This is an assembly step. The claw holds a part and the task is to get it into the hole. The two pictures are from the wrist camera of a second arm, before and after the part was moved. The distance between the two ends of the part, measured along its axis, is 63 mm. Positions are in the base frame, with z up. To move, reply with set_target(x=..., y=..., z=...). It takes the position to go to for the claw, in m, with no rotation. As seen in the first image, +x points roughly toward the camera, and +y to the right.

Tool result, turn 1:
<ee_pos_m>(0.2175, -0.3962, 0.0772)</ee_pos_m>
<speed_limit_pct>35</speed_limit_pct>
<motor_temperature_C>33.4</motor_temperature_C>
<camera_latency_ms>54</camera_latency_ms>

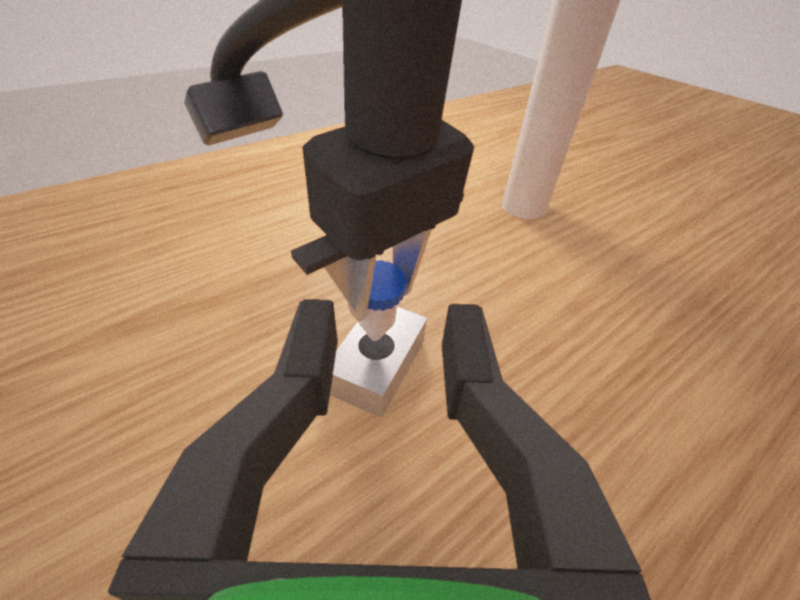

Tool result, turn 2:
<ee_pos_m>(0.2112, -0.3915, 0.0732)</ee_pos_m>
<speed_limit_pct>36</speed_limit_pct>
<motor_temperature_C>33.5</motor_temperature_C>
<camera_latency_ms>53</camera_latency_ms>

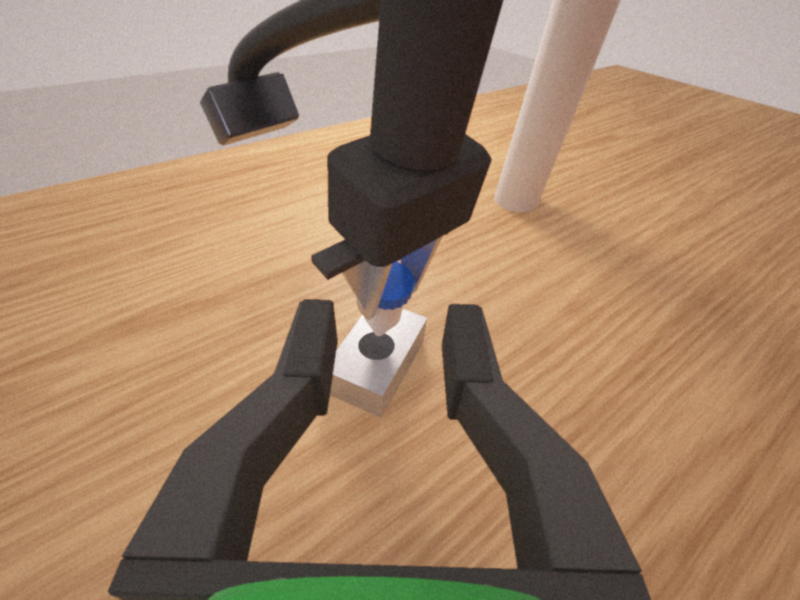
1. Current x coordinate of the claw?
0.2112 m
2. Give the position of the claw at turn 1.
(0.2175, -0.3962, 0.0772)
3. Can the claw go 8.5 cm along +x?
set_target(x=0.2962, y=-0.3915, z=0.0732)
